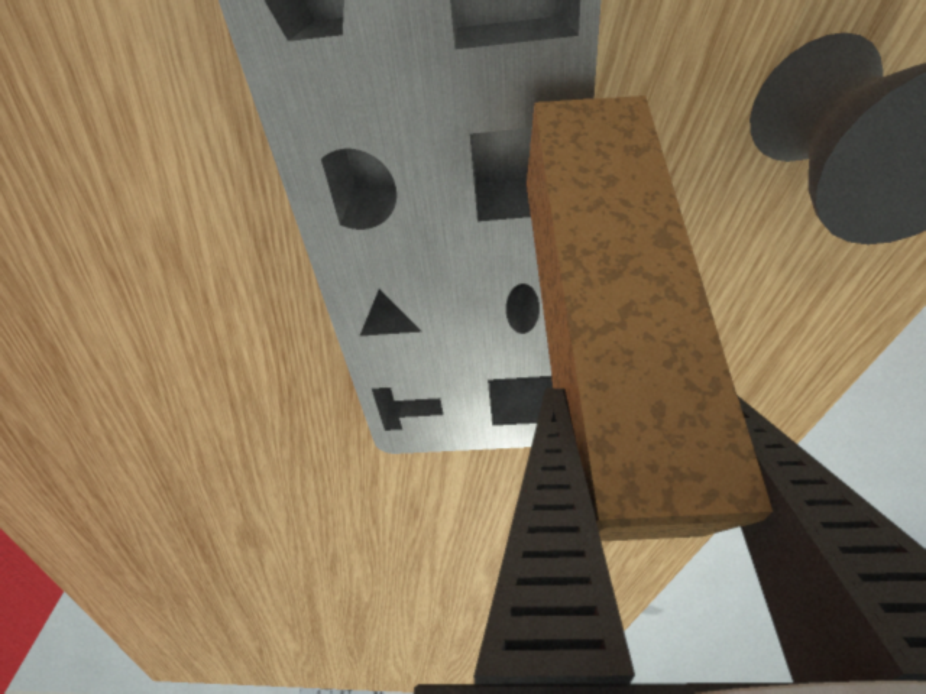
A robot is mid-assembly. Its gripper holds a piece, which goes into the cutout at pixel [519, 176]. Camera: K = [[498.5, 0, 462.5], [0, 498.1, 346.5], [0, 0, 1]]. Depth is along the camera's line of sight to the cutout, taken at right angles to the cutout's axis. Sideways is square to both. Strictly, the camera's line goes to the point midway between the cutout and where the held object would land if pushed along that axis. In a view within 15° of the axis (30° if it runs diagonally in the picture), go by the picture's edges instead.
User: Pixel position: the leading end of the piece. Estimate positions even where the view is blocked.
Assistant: (579, 140)
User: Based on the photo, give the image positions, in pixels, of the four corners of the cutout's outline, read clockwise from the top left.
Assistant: (469, 133), (567, 123), (564, 214), (477, 221)
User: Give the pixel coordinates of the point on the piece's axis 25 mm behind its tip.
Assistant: (593, 207)
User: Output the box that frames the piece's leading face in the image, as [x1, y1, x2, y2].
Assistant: [530, 96, 638, 178]
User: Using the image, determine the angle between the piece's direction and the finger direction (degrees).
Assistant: 22
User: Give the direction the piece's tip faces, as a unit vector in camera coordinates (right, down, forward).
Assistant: [-0.04, -0.89, 0.45]
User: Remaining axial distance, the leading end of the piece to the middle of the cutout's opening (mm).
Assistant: 7 mm
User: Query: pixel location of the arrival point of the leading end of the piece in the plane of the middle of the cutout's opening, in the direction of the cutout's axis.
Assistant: (576, 132)
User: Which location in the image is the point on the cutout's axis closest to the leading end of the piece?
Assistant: (521, 185)
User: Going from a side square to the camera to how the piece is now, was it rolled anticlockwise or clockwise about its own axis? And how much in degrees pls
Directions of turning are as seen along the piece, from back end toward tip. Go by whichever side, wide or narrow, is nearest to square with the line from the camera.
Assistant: 18° clockwise
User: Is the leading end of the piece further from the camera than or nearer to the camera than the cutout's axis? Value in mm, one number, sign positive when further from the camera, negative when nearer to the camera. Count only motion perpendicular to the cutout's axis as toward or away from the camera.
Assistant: -6
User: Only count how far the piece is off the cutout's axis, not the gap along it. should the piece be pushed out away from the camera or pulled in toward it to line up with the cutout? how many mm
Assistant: pushed out away from the camera, 6 mm
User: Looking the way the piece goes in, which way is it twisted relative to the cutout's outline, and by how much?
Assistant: Clockwise, 3°
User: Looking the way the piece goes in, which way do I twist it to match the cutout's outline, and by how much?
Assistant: Counterclockwise, 3°
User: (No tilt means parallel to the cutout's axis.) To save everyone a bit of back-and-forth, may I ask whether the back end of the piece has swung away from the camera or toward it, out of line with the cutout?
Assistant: Away
